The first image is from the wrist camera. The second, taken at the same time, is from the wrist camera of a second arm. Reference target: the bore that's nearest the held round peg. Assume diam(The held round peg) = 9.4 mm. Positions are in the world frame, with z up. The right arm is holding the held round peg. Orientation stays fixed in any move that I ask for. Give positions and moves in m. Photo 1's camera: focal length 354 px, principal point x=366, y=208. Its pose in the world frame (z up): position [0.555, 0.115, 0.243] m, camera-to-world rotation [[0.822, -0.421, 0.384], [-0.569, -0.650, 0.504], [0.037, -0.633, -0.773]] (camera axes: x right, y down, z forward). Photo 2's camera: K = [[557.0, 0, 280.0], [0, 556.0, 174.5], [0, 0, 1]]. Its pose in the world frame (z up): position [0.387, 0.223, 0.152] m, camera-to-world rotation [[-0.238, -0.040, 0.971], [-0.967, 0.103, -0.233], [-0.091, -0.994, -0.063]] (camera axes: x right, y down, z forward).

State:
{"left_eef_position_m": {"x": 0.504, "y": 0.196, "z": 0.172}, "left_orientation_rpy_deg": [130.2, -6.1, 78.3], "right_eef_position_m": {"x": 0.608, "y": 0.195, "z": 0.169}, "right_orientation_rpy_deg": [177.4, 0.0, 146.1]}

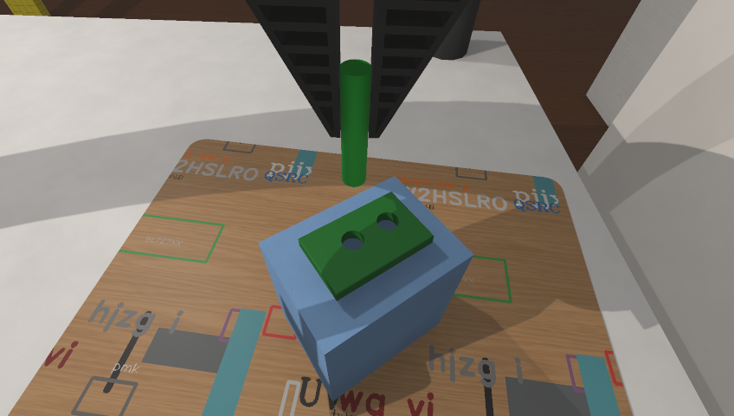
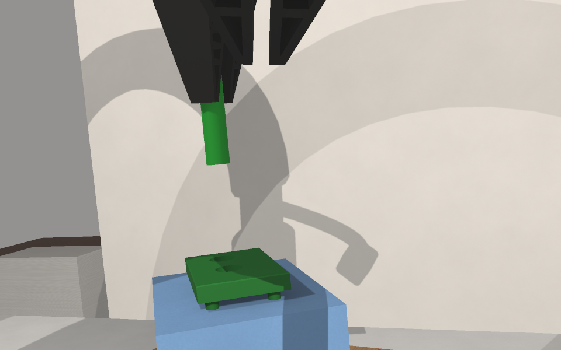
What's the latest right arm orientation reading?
[177.4, 0.0, 146.1]
